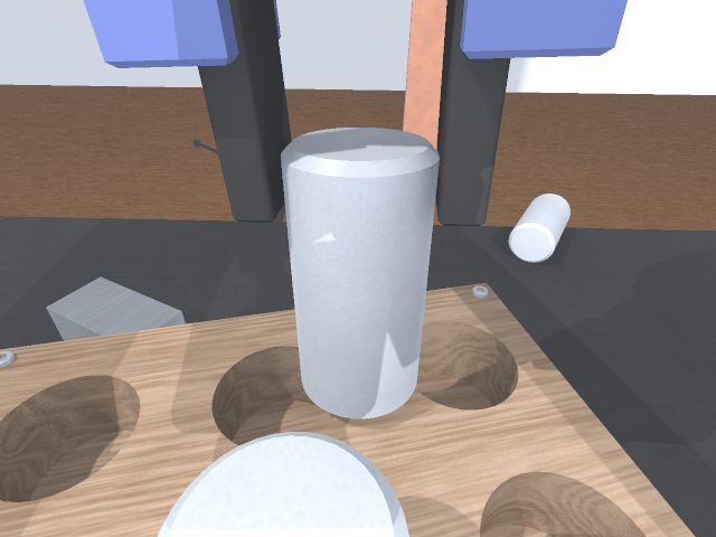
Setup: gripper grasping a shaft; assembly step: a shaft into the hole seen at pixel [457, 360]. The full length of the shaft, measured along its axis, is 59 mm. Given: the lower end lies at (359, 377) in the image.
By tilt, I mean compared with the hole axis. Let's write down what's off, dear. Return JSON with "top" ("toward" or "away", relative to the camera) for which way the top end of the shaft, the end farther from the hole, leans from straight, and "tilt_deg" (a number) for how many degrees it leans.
{"top": "away", "tilt_deg": 4}

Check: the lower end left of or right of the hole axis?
left

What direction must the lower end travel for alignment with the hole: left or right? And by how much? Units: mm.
right, 25 mm

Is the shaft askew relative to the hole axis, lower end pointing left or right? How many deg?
right, 1 degree

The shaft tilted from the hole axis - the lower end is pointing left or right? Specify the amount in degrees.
right, 1 degree

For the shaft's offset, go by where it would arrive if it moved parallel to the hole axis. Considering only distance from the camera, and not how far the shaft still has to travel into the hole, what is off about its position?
It is too close to the camera

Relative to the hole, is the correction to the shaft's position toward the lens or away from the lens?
Away from the lens

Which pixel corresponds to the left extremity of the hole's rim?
(399, 351)

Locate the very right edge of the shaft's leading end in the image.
(408, 384)

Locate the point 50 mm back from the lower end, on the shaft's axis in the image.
(360, 190)

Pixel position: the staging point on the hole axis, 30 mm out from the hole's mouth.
(476, 272)

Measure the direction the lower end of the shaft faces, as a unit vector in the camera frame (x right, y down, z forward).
[0.00, 0.86, 0.51]

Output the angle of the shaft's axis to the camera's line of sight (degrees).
45 degrees

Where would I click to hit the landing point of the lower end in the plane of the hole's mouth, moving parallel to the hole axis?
(359, 384)
